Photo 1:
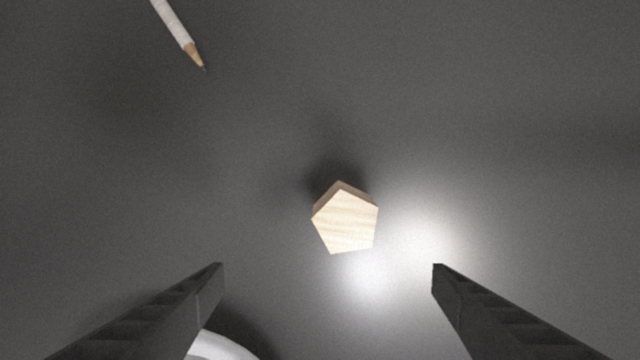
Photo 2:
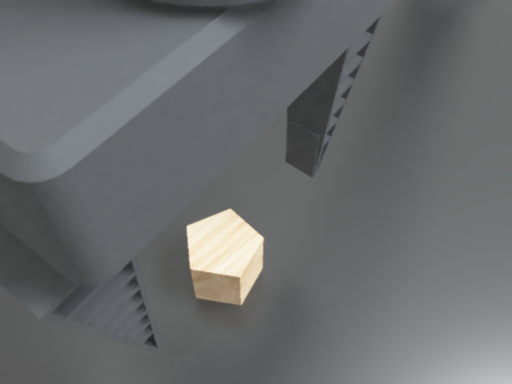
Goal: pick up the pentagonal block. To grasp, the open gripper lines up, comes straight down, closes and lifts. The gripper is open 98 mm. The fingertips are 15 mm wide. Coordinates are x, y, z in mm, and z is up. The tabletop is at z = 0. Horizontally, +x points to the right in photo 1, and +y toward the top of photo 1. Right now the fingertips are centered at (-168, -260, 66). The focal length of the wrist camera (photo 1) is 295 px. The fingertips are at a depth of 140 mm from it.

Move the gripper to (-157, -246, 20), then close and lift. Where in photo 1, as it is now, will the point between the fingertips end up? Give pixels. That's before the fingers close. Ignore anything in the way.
(346, 221)

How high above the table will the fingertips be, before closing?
20 mm

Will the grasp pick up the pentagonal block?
Yes

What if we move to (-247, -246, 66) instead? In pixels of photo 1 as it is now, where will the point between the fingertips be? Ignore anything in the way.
(159, 248)

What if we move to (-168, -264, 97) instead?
(327, 329)

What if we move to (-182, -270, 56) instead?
(301, 286)

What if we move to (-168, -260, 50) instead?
(327, 263)
